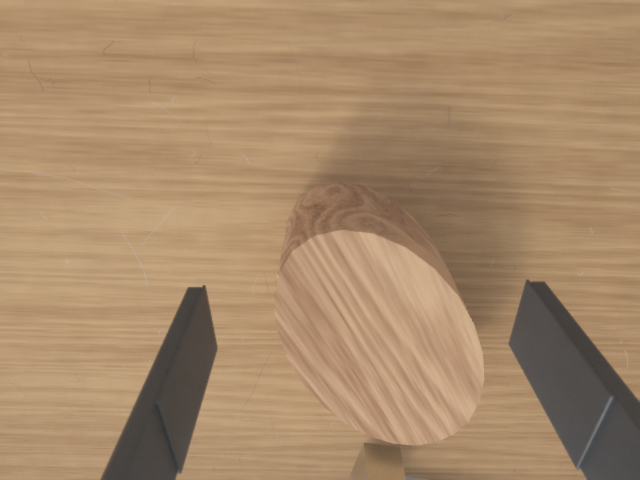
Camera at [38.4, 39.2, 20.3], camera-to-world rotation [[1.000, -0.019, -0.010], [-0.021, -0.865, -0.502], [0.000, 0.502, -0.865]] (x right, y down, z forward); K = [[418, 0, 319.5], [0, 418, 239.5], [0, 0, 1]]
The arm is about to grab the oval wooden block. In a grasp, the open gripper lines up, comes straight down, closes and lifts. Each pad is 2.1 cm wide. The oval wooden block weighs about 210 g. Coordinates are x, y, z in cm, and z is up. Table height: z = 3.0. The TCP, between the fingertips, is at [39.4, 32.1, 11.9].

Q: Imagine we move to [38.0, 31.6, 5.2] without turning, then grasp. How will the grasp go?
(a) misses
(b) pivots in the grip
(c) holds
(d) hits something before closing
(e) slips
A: d
